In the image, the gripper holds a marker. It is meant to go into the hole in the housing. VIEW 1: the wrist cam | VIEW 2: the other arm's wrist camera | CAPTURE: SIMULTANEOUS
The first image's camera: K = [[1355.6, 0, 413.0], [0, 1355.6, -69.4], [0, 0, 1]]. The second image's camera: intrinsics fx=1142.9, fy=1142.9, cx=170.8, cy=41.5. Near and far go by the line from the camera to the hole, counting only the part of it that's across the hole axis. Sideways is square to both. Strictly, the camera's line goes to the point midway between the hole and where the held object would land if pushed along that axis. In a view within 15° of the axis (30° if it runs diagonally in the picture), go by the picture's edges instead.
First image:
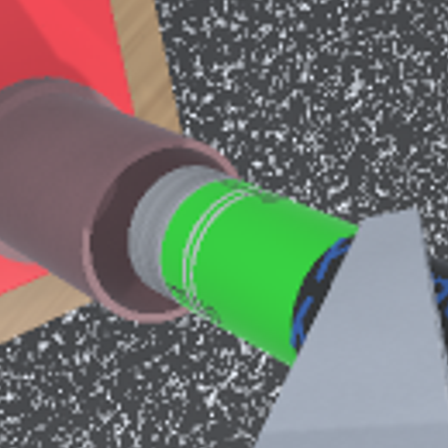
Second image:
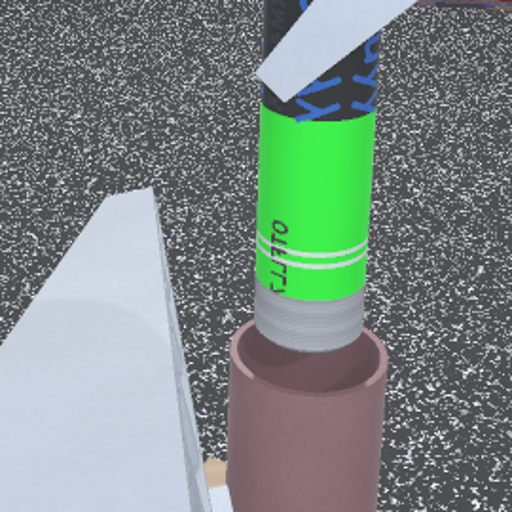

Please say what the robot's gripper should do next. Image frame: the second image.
It's lined up and straight, so guide it straight in.
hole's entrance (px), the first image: (167, 230)
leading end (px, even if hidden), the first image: (183, 228)
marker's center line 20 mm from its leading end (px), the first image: (258, 263)
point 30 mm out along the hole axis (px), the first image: (278, 285)
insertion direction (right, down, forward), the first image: [-0.63, -0.07, 0.77]
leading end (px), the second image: (308, 326)
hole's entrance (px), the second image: (308, 350)
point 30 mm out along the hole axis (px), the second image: (316, 195)
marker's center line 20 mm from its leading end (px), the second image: (312, 221)
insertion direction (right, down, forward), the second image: [-0.01, 0.96, 0.29]
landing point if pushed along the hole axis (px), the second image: (306, 357)
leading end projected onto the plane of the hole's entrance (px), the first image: (163, 218)
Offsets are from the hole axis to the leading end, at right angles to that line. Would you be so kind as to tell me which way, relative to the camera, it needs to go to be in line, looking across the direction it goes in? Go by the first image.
Away from the camera
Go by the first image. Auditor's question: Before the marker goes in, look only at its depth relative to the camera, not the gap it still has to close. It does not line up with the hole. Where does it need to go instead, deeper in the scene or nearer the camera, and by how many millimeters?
Deeper in the scene, 1.7 mm
